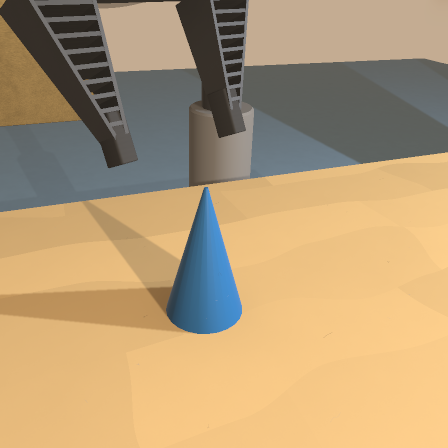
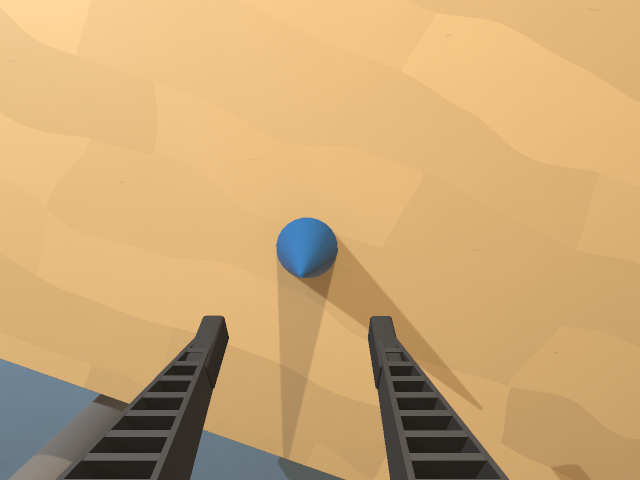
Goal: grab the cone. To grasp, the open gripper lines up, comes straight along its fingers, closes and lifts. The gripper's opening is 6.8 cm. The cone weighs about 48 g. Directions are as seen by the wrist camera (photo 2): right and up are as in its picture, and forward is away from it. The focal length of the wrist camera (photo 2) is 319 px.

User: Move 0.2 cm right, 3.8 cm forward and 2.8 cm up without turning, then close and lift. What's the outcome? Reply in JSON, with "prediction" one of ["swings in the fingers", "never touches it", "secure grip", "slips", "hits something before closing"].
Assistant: {"prediction": "secure grip"}

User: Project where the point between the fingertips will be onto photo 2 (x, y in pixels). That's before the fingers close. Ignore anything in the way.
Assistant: [306, 262]
